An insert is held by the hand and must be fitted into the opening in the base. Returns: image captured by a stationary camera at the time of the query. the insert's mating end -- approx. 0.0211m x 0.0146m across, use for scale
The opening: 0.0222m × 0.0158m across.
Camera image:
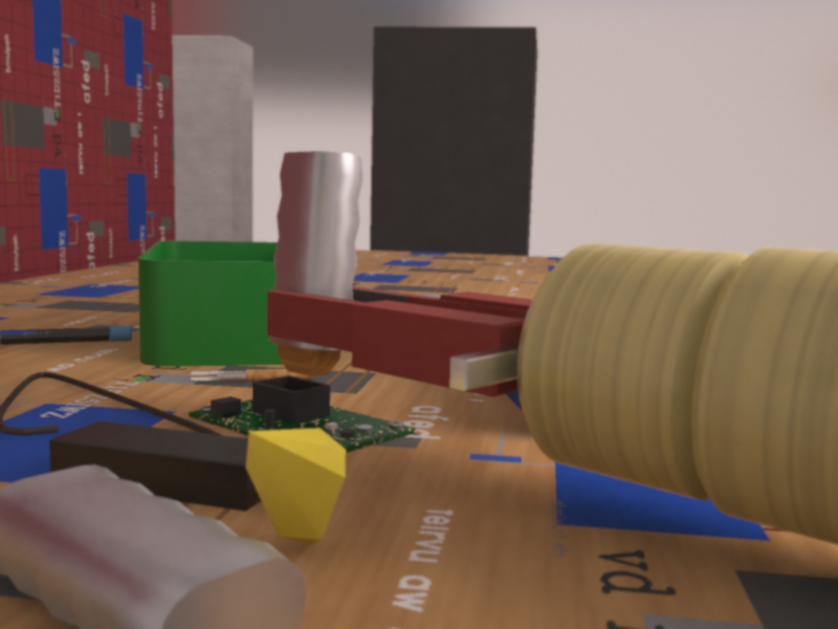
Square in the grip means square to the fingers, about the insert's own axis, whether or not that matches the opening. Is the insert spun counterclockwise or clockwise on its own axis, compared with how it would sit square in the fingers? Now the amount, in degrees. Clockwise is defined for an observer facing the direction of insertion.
Clockwise, 1°
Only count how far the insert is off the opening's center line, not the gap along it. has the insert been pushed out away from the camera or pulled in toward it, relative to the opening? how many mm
pulled in toward the camera, 7 mm
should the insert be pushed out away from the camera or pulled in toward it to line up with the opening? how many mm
pushed out away from the camera, 7 mm
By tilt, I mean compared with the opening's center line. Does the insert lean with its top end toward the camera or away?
away
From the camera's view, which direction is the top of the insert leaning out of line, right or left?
Right
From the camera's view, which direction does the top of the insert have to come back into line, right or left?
Left
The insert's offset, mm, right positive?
6 mm
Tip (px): [307, 373]
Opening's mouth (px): [291, 383]
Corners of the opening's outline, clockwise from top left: [258, 381], [288, 376], [324, 385], [294, 391]
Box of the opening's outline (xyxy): [258, 376, 324, 391]
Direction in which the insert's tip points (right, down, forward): [-0.08, 0.99, 0.07]
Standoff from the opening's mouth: 0.6 cm
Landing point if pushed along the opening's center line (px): [307, 387]
